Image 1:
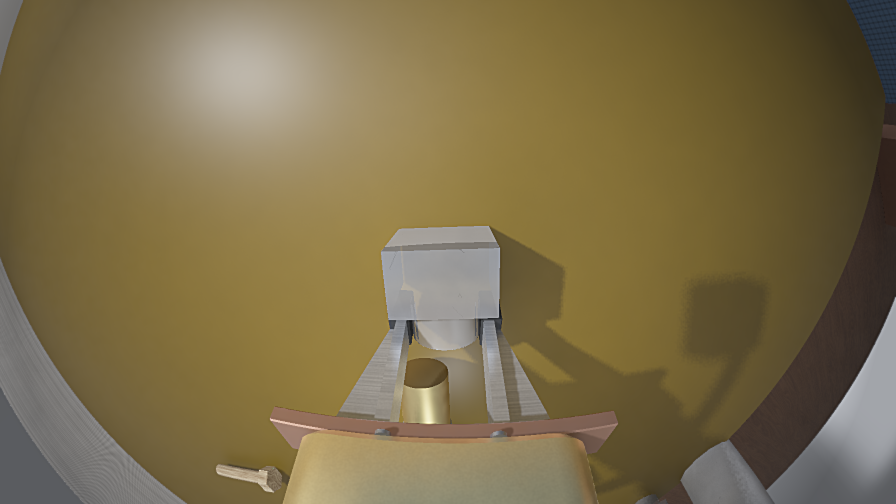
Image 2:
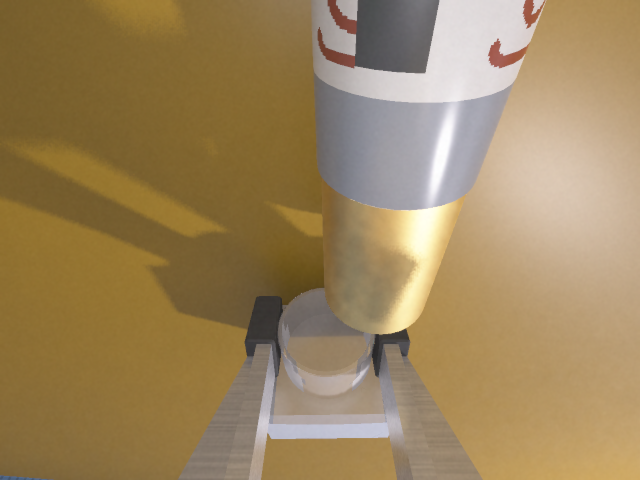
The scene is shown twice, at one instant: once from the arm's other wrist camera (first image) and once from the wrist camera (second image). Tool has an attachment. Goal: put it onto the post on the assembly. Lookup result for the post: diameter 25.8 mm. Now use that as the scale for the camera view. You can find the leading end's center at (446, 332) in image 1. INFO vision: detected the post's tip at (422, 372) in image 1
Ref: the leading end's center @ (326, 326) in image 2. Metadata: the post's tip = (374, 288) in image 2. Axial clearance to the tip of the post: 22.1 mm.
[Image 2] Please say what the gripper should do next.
Move the attachment 12.8 mm right. Then guide it straight on.
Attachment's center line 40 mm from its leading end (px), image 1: (442, 250)
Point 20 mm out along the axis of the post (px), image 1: (419, 338)
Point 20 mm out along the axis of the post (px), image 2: (367, 327)
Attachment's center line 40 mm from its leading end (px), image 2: (327, 377)
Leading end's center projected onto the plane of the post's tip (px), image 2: (325, 284)
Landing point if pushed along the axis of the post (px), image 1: (447, 370)
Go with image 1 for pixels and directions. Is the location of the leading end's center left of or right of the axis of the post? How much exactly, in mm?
Right, 12.8 mm
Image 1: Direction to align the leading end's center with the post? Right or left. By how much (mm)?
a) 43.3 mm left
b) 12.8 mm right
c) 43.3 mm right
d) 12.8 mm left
d
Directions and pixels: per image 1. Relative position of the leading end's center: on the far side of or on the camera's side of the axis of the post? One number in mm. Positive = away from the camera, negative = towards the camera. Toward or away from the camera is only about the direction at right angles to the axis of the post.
0.5
